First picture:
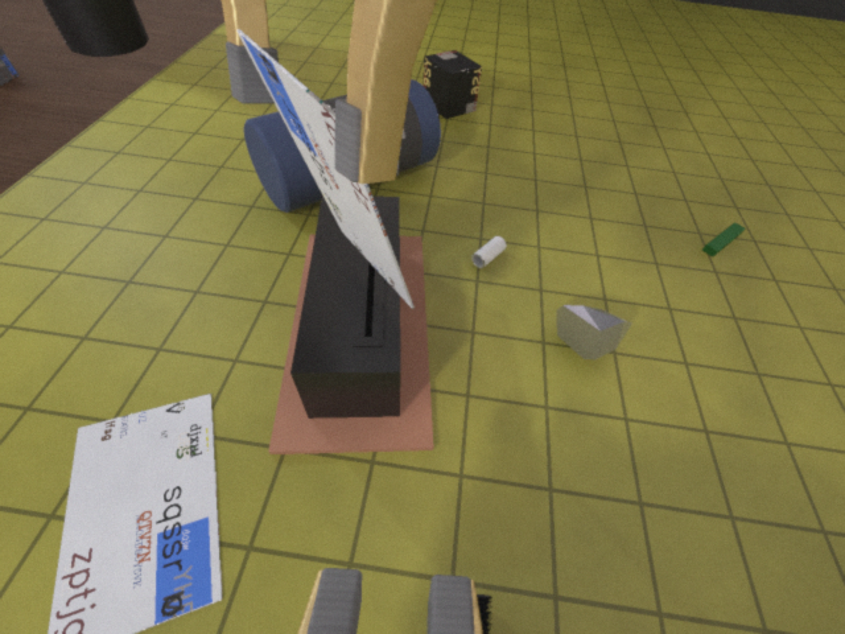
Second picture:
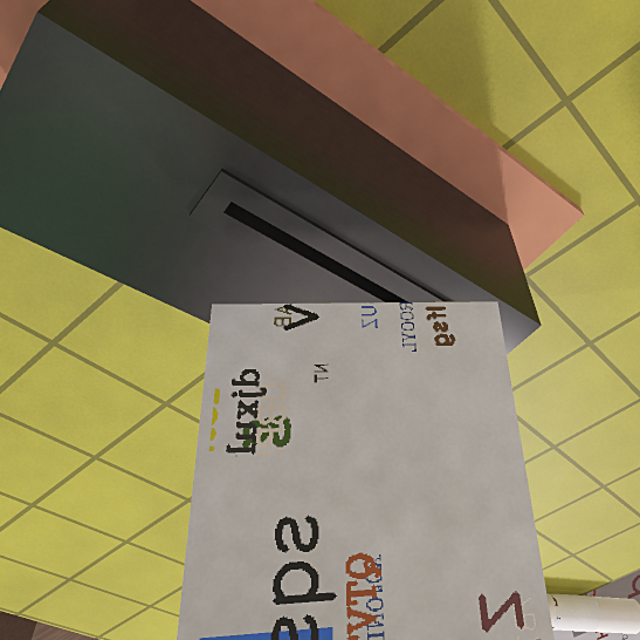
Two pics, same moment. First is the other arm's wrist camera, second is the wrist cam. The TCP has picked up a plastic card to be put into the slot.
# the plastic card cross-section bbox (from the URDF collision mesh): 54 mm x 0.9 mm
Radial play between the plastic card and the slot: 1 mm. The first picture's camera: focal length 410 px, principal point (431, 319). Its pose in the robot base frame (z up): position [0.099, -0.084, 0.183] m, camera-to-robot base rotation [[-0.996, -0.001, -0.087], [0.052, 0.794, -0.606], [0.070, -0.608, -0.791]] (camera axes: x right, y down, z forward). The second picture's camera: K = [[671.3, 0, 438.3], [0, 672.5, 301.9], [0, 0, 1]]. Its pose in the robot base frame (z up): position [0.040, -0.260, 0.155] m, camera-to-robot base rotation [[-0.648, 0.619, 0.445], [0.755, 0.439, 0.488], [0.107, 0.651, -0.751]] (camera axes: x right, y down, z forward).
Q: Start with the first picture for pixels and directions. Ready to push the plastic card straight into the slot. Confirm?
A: No. Tilt the plastic card's tail end 13° to the right and 9° further from the camera, pivoting on its tip. Turn it 35° clockwise, as seen from its tail end. Shift the plastic card 2.7 mm to the left. Then guide it straight in.
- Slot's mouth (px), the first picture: (370, 285)
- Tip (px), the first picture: (376, 267)
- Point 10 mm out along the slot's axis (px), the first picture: (369, 269)
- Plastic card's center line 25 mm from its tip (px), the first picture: (358, 230)
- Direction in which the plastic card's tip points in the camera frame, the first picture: [0.14, 0.45, 0.88]
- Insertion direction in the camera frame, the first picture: [-0.07, 0.61, 0.79]
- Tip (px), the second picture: (359, 303)
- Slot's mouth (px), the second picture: (351, 276)
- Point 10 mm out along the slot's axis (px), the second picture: (351, 308)
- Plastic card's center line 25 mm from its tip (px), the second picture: (363, 426)
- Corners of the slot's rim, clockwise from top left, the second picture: (231, 201), (457, 329), (448, 337), (223, 212)
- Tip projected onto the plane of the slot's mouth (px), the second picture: (358, 267)
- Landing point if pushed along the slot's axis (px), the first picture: (377, 285)
